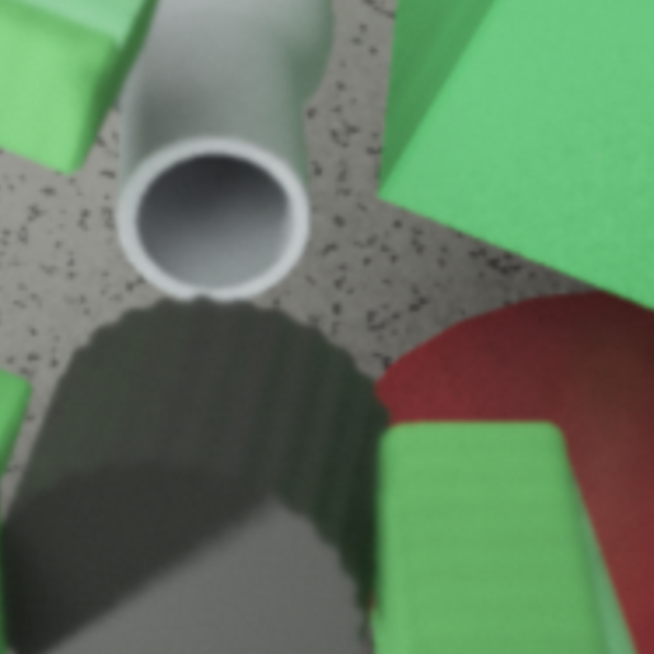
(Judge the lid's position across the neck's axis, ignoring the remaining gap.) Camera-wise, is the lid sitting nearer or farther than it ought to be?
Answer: nearer

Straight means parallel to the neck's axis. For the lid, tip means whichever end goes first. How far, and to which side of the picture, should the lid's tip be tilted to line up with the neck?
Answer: 11° to the left

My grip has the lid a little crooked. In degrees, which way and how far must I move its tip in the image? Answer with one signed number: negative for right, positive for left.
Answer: 11°

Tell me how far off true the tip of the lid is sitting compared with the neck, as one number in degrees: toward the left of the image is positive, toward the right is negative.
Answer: -11°
